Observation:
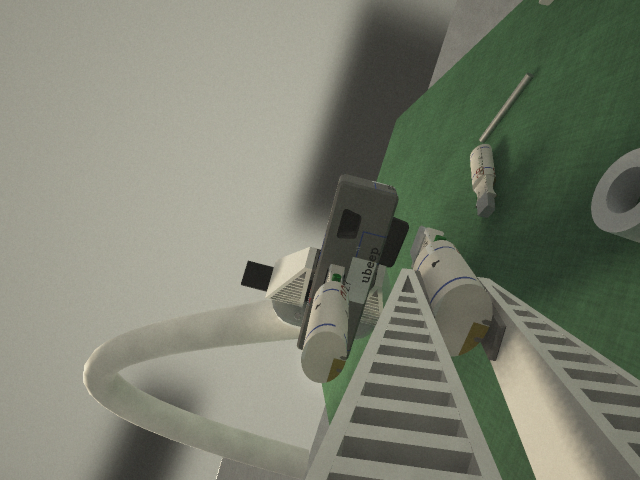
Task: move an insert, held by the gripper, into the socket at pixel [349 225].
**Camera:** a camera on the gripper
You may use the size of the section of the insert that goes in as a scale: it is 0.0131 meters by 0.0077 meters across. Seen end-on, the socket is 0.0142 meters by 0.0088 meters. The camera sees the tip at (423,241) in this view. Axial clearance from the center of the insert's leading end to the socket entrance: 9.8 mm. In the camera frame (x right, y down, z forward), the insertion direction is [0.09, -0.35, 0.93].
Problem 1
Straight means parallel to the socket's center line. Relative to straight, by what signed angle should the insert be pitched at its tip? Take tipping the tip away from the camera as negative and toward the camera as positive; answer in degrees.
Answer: +3°

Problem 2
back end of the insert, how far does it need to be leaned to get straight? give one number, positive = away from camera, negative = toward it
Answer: +3°

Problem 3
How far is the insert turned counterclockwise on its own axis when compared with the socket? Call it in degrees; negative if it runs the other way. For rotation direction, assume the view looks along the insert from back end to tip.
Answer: -2

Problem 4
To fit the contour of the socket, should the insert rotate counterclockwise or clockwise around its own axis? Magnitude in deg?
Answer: counterclockwise, 2 deg

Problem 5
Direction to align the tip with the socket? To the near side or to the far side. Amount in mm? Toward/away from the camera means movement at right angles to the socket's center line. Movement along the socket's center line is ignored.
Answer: near side, 10 mm

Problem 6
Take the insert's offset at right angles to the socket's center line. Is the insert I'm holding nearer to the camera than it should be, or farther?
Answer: It's farther than it should be.
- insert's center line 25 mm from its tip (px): (432,262)
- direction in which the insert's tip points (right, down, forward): [0.10, -0.29, 0.95]
